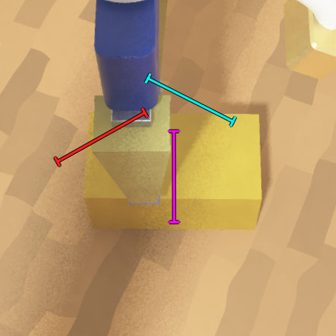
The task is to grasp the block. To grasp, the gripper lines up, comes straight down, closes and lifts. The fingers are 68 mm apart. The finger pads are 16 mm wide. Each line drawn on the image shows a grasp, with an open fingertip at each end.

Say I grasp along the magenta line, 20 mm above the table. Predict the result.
It's held firmly, and lifts cleanly.
